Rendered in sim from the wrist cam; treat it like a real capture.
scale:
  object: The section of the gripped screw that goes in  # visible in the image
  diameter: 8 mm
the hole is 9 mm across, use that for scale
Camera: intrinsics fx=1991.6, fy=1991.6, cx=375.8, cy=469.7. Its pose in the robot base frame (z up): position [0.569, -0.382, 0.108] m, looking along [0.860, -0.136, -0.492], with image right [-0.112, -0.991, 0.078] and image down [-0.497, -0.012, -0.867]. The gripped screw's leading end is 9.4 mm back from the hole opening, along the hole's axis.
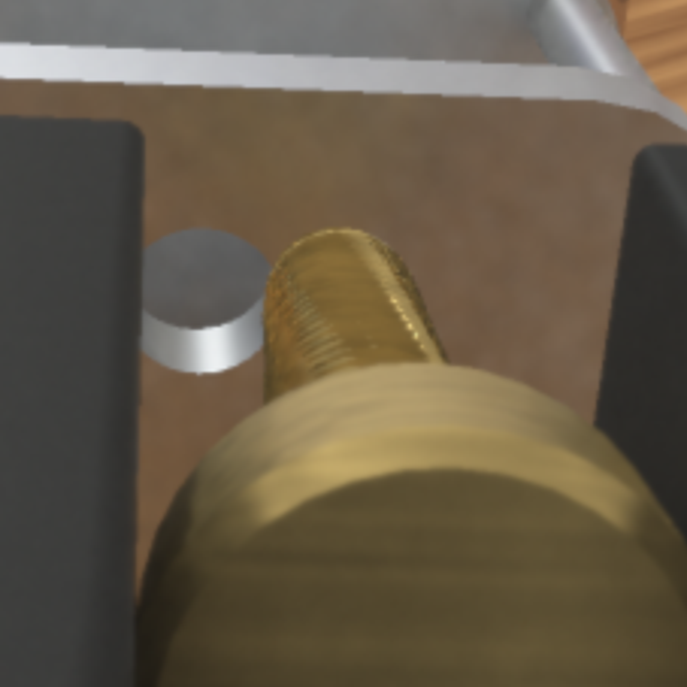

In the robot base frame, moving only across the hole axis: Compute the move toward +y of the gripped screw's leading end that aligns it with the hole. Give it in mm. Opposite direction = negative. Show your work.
Move to the right ≈ -7.4 mm, along [0.00, -0.98, 0.19]
Move further from the camera ≈ 3.3 mm, along [0.00, -0.19, -0.98]
y: -7.4 × -0.98 + 3.3 × -0.19 = 6.6 mm
=> 6.6

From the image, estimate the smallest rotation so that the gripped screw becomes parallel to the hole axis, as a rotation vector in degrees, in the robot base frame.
[0, -14, 4]

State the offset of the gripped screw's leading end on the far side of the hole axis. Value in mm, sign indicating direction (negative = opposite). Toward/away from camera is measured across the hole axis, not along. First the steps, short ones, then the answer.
Tip at (339, 301), hole at (200, 302)
Gap along the axis ≈ 9.4 mm
Pushed straight in, it lands at (322, 229)
Its miss has a component of 53.9 px nearer to the camera
Scale that way ≈ 16.4 px/mm
Offset = 53.9 / 16.4 = 3.3 mm
=> -3.3

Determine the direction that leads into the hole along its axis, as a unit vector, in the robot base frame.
[1.00, 0.00, 0.00]

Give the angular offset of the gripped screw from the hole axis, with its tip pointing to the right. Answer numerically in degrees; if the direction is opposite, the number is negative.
1

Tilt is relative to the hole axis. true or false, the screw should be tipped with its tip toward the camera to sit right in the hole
true

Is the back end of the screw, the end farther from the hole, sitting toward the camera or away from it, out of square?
Toward the camera

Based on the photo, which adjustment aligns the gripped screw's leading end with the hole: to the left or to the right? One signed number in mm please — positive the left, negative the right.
7.4

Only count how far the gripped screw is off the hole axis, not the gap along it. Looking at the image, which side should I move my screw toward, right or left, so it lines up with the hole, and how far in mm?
Left, 7.4 mm
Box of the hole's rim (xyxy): [121, 228, 279, 372]
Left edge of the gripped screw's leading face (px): (265, 312)
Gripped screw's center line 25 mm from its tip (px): (365, 419)
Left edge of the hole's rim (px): (121, 313)
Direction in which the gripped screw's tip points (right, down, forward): [-0.06, -0.27, 0.96]
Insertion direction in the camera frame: [-0.11, -0.50, 0.86]
